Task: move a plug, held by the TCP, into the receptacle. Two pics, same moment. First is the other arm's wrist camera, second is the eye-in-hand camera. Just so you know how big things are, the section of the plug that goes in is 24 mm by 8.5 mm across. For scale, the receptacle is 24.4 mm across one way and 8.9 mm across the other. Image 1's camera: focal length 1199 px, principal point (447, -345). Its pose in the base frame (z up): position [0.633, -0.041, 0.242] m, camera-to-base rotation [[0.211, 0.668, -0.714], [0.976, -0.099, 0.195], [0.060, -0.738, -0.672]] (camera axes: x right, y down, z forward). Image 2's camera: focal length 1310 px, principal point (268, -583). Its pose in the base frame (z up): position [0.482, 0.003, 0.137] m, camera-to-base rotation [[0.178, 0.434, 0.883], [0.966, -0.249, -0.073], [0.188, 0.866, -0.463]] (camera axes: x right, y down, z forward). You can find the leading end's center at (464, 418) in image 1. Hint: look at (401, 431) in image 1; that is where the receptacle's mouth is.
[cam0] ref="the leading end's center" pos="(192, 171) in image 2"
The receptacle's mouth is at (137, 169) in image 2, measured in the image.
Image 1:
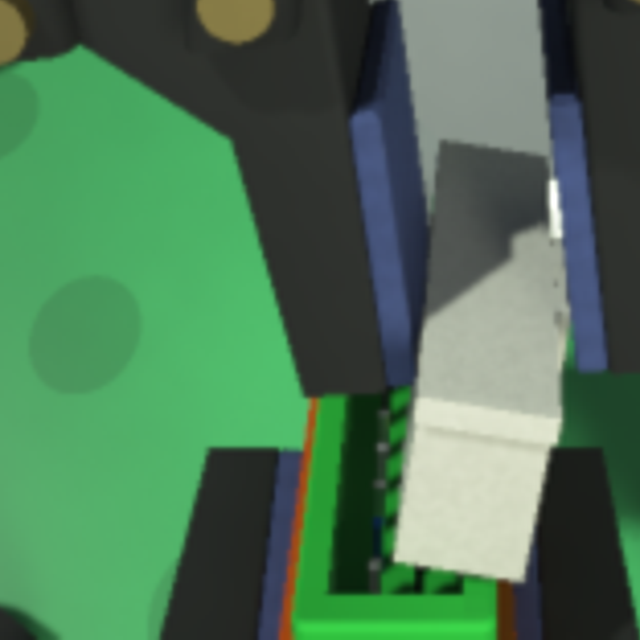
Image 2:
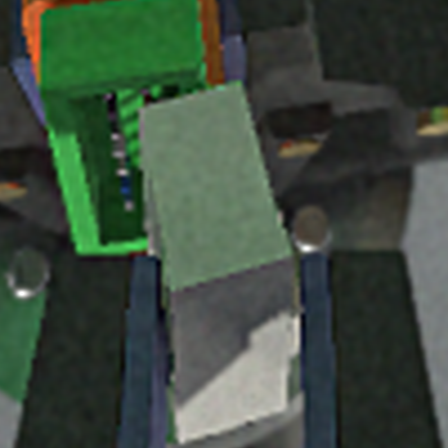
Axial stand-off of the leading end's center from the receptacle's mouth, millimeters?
0.9 mm

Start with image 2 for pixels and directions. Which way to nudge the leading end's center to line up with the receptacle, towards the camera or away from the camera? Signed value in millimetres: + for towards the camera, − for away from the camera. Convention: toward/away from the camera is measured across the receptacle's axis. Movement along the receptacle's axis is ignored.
-0.4

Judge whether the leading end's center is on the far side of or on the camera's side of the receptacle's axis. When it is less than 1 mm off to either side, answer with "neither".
neither

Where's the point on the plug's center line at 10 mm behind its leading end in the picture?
(219, 296)

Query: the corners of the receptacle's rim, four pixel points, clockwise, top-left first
(67, 99), (178, 83), (198, 231), (100, 246)

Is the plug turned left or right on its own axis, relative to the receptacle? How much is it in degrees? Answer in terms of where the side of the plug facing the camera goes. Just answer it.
right, 3°

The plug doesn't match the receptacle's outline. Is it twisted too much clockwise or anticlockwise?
clockwise

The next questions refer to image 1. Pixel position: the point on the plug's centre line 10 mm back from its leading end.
(483, 307)

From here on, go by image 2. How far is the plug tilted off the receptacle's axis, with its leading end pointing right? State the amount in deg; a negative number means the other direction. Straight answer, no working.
-8

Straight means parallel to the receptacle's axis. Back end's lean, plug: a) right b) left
a

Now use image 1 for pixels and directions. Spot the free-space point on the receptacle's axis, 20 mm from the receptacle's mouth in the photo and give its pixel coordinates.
(399, 202)

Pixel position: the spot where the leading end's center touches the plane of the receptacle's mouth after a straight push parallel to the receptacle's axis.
(463, 428)

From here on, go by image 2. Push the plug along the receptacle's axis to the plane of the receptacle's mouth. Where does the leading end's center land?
(191, 160)

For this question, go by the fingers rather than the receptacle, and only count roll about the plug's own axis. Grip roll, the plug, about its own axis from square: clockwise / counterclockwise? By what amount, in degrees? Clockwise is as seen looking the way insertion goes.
clockwise, 1°
